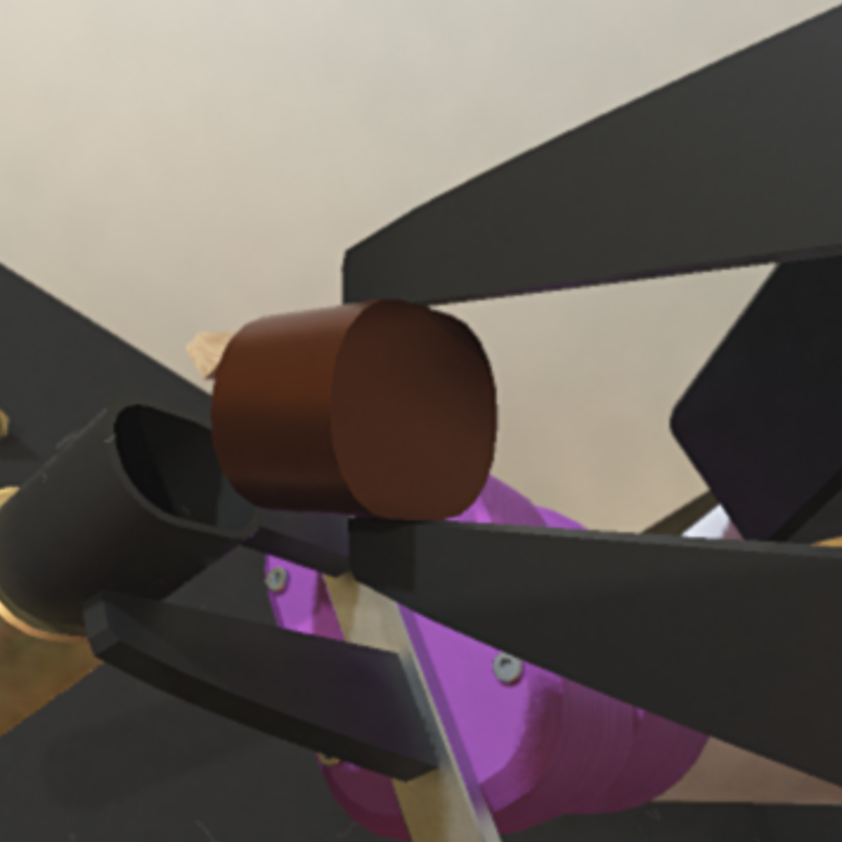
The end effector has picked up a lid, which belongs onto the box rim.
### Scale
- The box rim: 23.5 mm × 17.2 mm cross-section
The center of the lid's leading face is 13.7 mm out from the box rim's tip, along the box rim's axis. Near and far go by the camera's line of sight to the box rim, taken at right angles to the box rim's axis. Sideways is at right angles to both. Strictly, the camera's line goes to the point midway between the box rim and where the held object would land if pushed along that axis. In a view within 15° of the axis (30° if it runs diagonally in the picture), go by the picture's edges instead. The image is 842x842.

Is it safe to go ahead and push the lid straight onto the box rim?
No. Tilt the lid's back end 25° up in the image and 24° away from the camera, pivoting on its leading end. Turn it 9° clockwise, as seen from its back end. Move the lid 3.6 mm up in the image and 3.4 mm toward the camera. Then push it straight on.
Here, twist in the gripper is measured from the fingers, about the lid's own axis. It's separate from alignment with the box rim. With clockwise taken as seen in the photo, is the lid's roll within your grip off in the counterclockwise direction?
No
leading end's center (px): [302, 416]
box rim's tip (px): [187, 467]
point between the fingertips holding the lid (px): [355, 415]
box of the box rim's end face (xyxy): [103, 397, 263, 538]
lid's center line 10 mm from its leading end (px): [373, 414]
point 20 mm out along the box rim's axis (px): [312, 364]
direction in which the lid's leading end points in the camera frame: [-0.70, 0.01, 0.71]
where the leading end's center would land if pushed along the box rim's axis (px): [219, 481]
